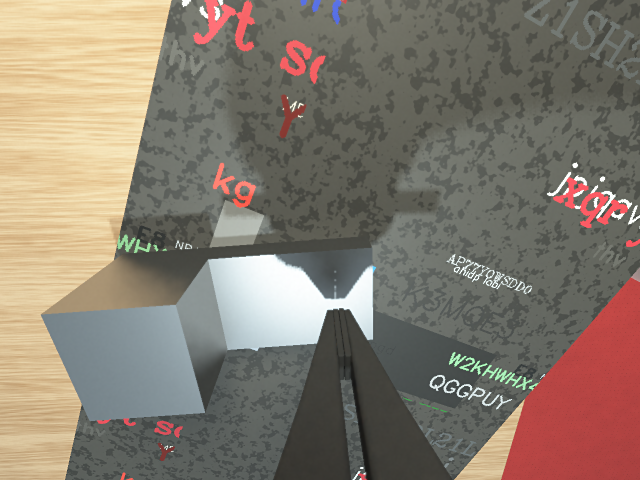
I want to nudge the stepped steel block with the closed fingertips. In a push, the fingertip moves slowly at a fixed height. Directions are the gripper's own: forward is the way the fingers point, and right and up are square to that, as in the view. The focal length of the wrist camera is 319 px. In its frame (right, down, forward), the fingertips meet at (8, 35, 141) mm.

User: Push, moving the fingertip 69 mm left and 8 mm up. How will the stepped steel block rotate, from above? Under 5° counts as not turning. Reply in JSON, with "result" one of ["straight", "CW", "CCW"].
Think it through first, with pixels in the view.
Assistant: The push goes from (338, 318) to (177, 306).
In the view, it goes mostly left.
The center of mass is at (205, 314). Projected to the push's height, it's at (198, 328).
The push's line passes above the center of mass.
Pushing left, above the center of mass, turns it counterclockwise.
Answer: {"result": "CCW"}
